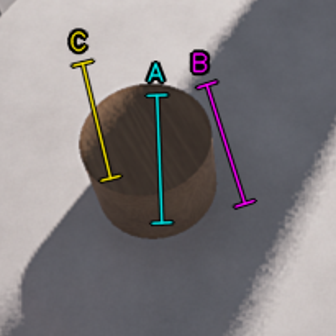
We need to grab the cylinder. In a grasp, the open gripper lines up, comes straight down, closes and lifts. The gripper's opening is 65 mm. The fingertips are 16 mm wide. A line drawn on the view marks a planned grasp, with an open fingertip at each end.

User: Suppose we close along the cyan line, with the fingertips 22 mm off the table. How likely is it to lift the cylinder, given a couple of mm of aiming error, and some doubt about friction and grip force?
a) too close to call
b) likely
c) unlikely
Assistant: b
